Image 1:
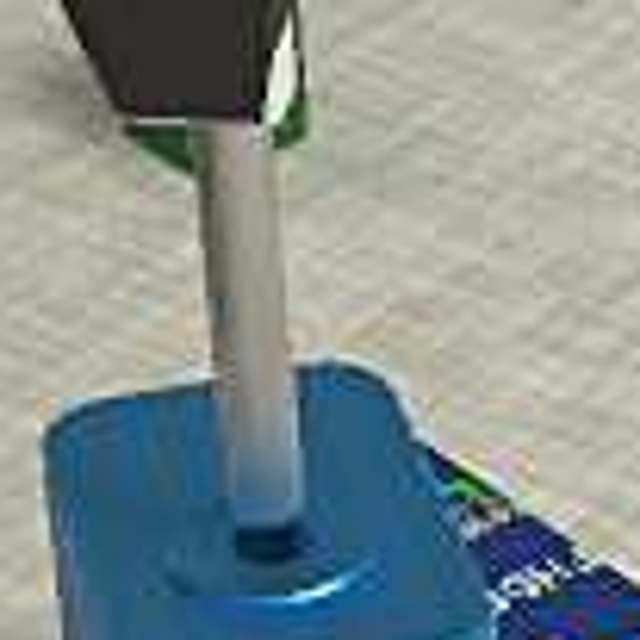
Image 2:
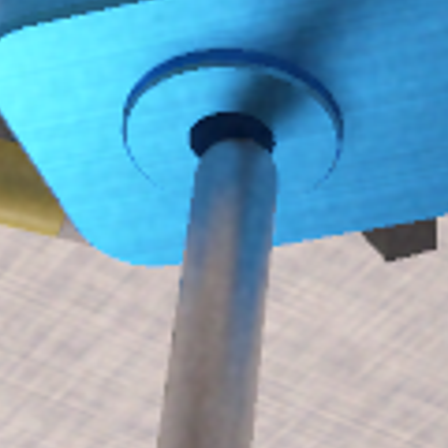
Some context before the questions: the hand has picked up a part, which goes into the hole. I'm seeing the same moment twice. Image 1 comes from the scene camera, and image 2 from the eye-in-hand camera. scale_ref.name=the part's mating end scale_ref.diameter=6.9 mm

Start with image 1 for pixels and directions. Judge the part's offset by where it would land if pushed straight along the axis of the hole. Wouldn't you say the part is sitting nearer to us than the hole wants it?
No
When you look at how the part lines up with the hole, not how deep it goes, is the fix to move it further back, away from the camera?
No
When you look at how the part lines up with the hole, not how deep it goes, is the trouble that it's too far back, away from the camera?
Yes
